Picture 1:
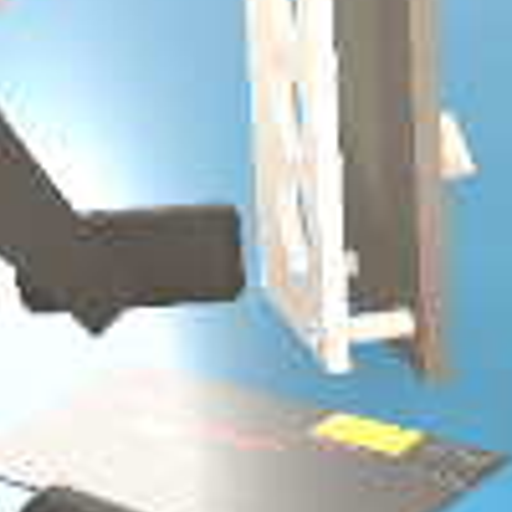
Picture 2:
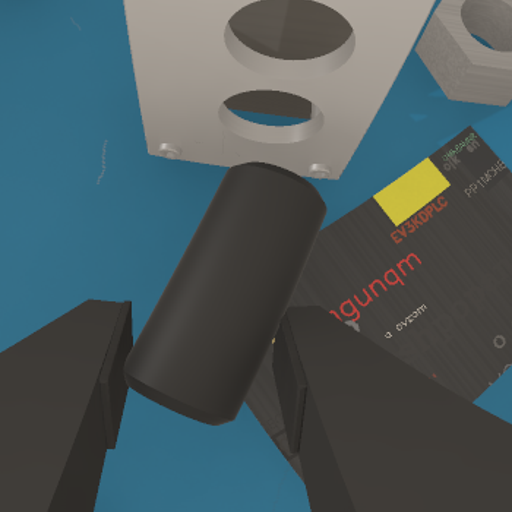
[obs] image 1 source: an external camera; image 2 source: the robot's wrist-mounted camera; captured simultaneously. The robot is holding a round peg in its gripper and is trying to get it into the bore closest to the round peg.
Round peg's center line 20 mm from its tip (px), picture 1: (137, 258)
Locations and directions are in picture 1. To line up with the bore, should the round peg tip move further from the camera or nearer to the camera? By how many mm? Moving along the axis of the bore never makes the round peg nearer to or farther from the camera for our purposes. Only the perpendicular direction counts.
Further, 1.5 mm
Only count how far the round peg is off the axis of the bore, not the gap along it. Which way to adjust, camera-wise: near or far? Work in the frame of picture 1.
Far.
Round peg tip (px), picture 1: (241, 251)
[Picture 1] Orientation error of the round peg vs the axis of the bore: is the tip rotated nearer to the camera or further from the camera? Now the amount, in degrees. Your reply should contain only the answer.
Nearer, 17°
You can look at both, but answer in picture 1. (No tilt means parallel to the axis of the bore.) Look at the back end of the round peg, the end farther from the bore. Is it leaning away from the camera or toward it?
Away
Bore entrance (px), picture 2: (271, 119)
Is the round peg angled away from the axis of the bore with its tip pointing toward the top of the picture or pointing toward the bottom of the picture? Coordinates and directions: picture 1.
Down
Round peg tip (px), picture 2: (279, 184)
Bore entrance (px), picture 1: (292, 220)
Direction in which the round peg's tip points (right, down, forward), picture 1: [0.99, -0.08, -0.15]
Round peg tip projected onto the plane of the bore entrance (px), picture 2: (284, 130)
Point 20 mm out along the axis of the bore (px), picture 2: (260, 221)
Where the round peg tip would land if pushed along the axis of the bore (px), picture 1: (298, 242)
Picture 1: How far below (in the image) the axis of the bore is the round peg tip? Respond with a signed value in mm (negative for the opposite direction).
4.4
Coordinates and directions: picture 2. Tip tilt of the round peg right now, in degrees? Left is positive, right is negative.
-17°
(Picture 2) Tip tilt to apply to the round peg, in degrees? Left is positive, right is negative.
+17°
